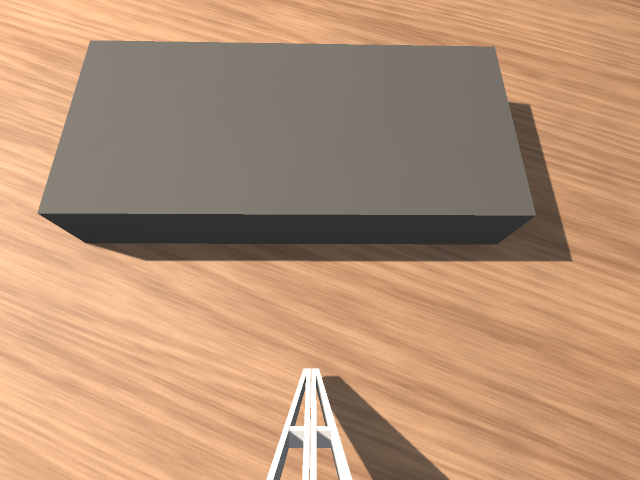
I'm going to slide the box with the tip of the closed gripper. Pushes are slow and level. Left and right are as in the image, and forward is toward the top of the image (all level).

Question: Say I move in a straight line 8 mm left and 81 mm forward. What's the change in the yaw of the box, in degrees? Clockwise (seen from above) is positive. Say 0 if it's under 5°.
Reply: 0

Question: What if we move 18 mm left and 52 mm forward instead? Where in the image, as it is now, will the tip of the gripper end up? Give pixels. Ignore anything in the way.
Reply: [267, 241]
